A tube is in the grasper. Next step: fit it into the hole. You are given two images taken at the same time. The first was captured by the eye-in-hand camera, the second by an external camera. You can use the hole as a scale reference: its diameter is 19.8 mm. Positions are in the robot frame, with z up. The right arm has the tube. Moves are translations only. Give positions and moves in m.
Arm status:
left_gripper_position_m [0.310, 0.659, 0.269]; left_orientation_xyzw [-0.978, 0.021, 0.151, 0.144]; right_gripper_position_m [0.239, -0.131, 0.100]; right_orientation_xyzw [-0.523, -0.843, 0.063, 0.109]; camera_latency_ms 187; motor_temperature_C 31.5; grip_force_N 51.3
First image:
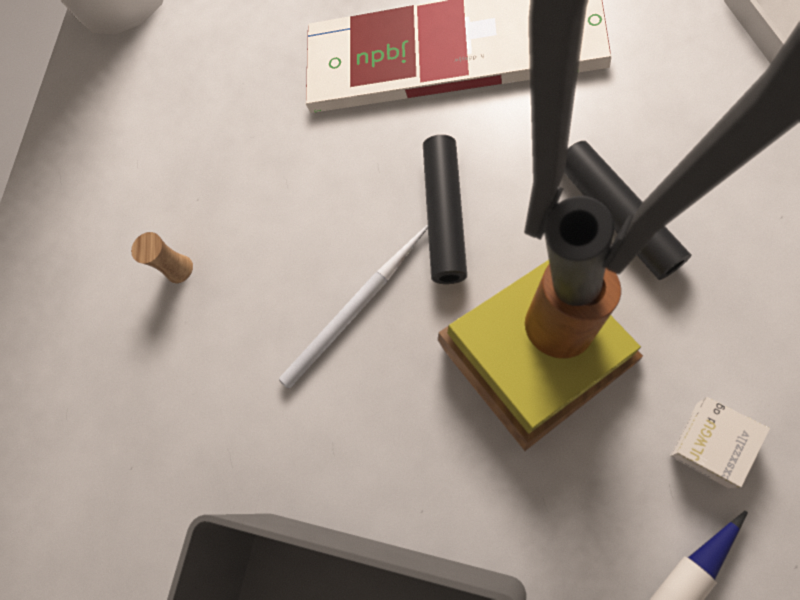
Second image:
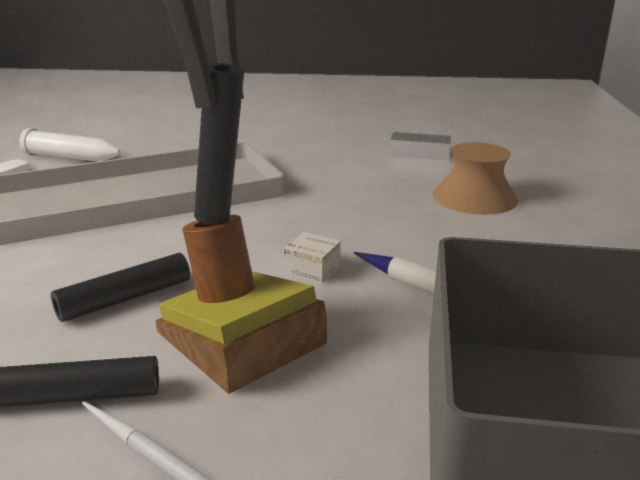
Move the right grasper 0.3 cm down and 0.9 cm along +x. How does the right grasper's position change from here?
[0.009, 0.000, -0.003]
